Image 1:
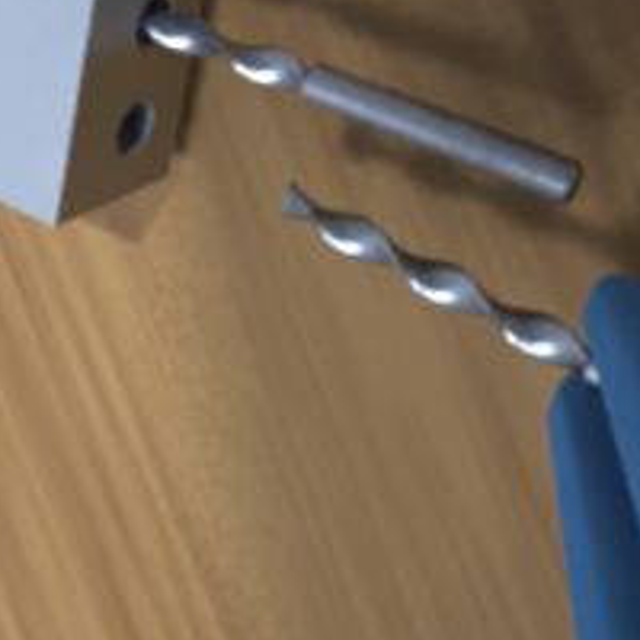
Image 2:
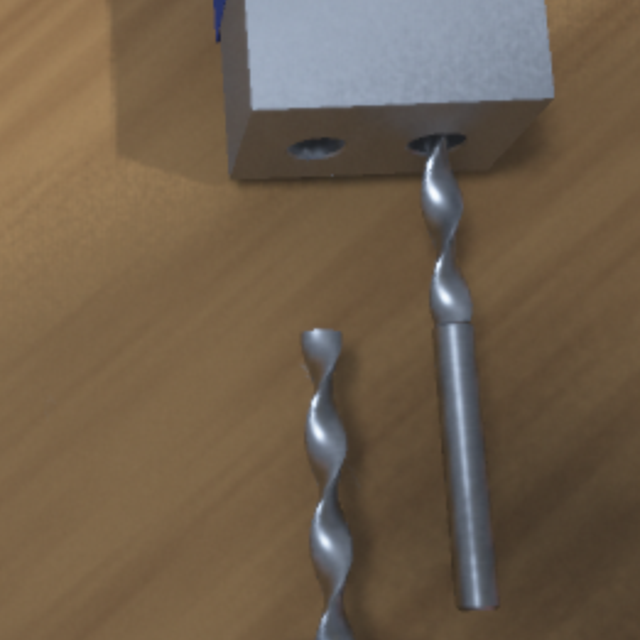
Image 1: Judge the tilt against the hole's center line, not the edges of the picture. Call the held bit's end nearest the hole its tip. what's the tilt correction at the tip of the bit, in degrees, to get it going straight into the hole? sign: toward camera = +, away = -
+4°
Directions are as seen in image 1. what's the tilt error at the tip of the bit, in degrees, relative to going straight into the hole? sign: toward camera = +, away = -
-4°
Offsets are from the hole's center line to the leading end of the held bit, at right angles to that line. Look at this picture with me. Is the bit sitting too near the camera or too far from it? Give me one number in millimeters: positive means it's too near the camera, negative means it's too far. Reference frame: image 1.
-1.1 mm
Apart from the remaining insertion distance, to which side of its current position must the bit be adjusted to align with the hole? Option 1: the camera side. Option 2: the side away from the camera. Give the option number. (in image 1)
1
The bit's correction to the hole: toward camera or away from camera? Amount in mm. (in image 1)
Toward camera, 1.1 mm.
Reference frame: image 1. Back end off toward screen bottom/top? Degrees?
Toward screen bottom, 4°
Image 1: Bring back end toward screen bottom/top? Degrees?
Toward screen top, 4°
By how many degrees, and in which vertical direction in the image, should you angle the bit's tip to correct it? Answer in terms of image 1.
4° down
